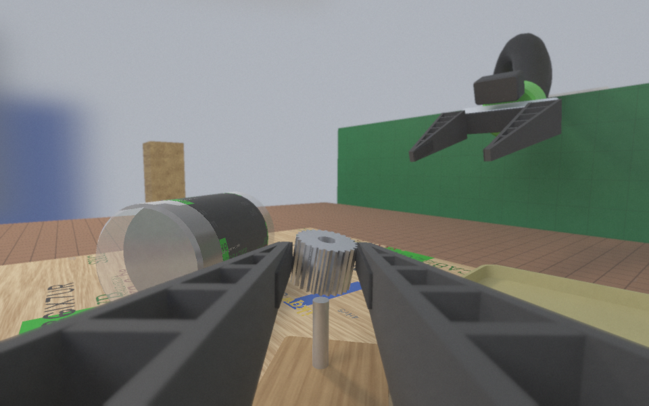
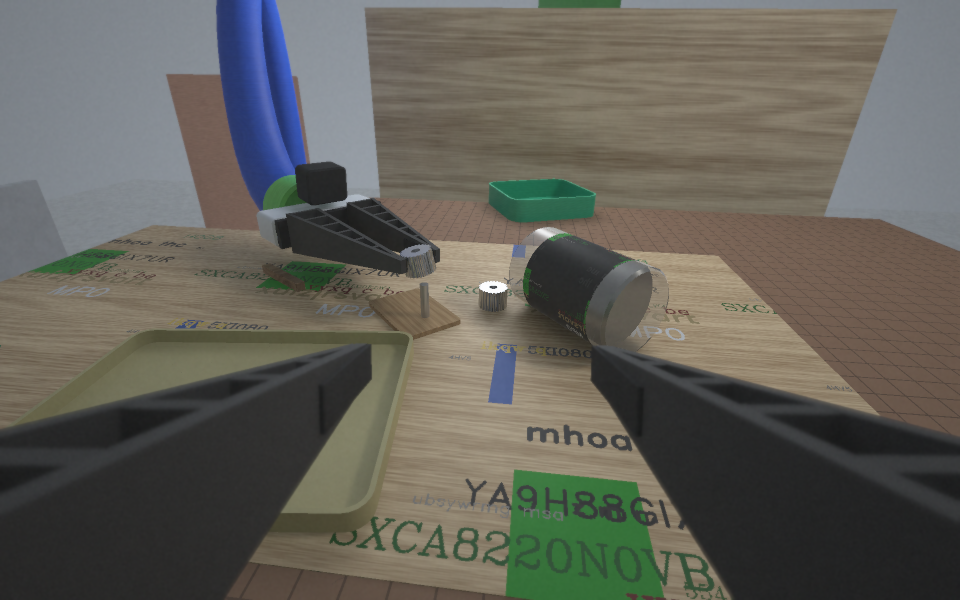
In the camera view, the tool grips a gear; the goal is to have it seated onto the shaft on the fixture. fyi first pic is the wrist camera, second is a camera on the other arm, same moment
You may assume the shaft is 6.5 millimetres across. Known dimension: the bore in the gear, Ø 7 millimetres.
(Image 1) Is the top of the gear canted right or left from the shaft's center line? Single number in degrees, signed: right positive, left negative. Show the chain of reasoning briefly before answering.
Bottom at (319, 280)
10 mm back along its center line: (324, 256)
If it were straight, that would be at (320, 255)
The difference has a component of 4.1 px right
At about 2.65 px/mm, that's 4.1 / 2.65 = 1.5 mm
Its top leans asin(1.5 / 10) = 9° that way, so its bottom points left
Answer: 9
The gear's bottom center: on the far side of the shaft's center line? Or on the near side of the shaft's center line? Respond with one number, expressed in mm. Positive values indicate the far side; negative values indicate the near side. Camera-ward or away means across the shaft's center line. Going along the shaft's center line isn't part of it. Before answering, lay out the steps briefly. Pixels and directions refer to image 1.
Image 1: bottom at (319, 280), shaft at (320, 299)
Image 2: bottom at (420, 271), shaft at (423, 284)
Let g be the gap along the axis, d the offset away from image 1's camera, and s the offset to the right in image 1
s ≈ -0.5 mm
In image 1 it looks 7.0 mm out along the axis: 0.93 g + 0.38 d = 7.0
In image 2 it looks 9.4 mm out along the axis: 0.91 g - 0.33 d - 0.25 s = 9.4
Solving: g = 8.9 mm, d = -3.5 mm
Answer: -3.5
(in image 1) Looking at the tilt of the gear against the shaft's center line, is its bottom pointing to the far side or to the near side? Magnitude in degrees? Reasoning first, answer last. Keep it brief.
Bottom at (319, 280)
10 mm back along its center line: (324, 256)
If it were straight, that would be at (320, 255)
The difference has a component of 0.8 px to the near side
At about 0.69 px/mm, that's 0.8 / 0.69 = 1.2 mm
Its top leans asin(1.2 / 10) = 7° that way, so its bottom points to the far side
Answer: Far side, 7°
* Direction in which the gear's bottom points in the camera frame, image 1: [-0.16, 0.96, 0.21]
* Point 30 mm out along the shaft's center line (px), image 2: (422, 245)
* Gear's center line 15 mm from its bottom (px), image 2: (416, 252)
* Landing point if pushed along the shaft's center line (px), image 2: (421, 282)
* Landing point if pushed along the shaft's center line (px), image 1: (319, 303)
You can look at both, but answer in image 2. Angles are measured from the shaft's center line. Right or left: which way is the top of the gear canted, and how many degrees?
Left, 11 degrees
